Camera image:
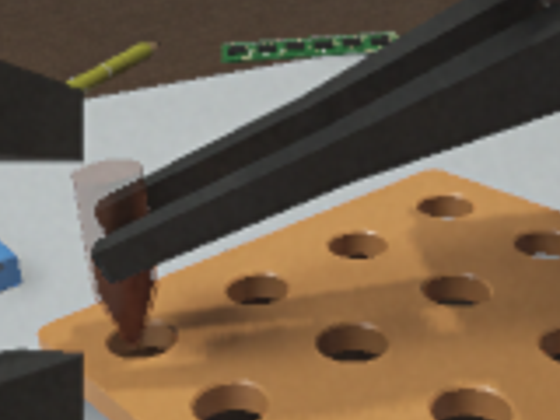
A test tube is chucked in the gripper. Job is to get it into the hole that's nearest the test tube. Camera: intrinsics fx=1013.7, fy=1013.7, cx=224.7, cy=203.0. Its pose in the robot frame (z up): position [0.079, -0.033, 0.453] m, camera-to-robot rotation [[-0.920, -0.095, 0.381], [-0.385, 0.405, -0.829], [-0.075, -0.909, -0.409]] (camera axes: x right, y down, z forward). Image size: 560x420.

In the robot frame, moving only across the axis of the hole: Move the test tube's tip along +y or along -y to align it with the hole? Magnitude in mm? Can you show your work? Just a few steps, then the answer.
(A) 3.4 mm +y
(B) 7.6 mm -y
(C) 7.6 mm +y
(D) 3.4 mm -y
Move right ≈ 1.9 mm, along [-0.86, -0.52, 0.00]
Move farther from the camera ≈ 2.8 mm, along [0.52, -0.86, 0.00]
y: 1.9 × -0.52 + 2.8 × -0.86 = -3.4 mm
=> D
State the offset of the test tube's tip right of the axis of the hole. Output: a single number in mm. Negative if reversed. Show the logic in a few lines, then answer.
Lower end at [134, 341], hole at [142, 338]
Gap along the axis ≈ 1.1 mm
Pushed straight in, it lands at [134, 346]
Its miss has a component of 8.3 px left
Scale that way ≈ 4.44 px/mm
Offset = 8.3 / 4.44 = 1.9 mm
=> -1.9
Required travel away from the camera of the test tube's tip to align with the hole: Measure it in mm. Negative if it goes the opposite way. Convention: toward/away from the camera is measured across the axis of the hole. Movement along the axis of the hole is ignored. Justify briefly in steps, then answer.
Lower end at [134, 341], hole at [142, 338]
Gap along the axis ≈ 1.1 mm
Pushed straight in, it lands at [134, 346]
Its miss has a component of 6.4 px closer to the camera
Scale that way ≈ 2.32 px/mm
Offset = 6.4 / 2.32 = 2.8 mm
=> 2.8
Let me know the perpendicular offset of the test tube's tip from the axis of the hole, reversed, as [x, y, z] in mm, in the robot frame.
[-0.2, -3.3, 0.0]
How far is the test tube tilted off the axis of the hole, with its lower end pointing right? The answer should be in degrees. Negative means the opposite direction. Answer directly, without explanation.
1
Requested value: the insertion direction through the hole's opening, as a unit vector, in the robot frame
[0.00, 0.00, -1.00]
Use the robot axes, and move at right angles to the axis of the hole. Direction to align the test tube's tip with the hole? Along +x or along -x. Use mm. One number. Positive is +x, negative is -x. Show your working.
Move right ≈ 1.9 mm, along [-0.86, -0.52, 0.00]
Move farther from the camera ≈ 2.8 mm, along [0.52, -0.86, 0.00]
x: 1.9 × -0.86 + 2.8 × 0.52 = -0.2 mm
=> -0.2
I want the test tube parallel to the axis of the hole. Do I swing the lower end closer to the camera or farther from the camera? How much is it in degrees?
3° farther
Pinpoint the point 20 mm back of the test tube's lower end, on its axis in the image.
[121, 261]
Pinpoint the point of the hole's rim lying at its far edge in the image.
[139, 321]
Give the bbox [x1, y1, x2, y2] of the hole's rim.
[108, 321, 175, 357]
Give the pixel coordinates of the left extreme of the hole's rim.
[108, 343]
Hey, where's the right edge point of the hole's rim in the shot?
[175, 333]
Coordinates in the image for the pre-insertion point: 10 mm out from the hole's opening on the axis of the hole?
[137, 300]
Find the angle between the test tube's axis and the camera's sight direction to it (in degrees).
62
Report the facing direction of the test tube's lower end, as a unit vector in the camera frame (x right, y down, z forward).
[0.11, 0.93, 0.36]
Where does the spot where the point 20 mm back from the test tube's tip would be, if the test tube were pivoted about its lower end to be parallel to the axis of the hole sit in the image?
[123, 263]
